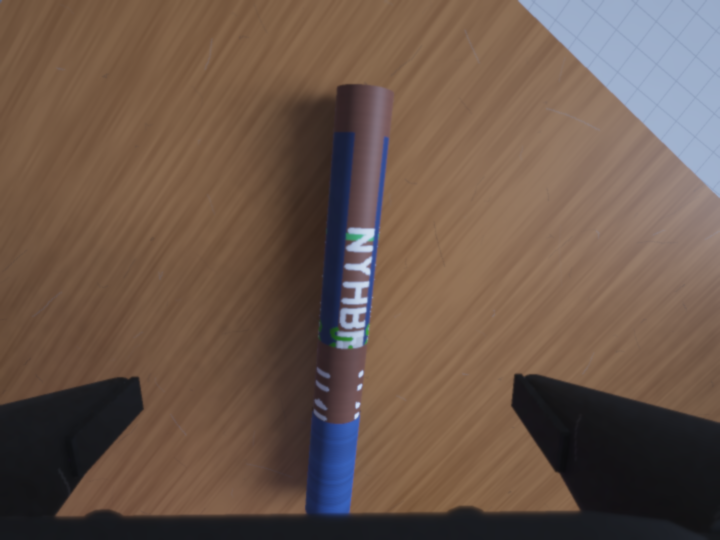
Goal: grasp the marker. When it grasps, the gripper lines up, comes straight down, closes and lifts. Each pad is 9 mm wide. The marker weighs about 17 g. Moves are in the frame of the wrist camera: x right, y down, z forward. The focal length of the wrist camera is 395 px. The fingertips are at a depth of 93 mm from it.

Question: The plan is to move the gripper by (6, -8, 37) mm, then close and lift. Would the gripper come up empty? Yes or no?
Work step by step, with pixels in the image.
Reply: Open fingertips: (222, 331) and (486, 330)
Their height above the table: 5 mm
Way in: clear.
The fingers overlap it by 12 mm from their tips.
Width at the pads: 16 mm
Once gripped, the pads press on it head-on.
Weight: about 17 g
Center of mass: (343, 327), 3 mm horizontally from the middle of where it's gripped
The pads can hold that.
Answer: No

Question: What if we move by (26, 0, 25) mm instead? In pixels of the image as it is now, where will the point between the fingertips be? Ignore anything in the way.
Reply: (420, 365)

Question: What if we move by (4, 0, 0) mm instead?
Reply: (344, 390)

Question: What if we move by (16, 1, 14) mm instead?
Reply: (391, 378)

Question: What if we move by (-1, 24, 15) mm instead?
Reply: (328, 460)
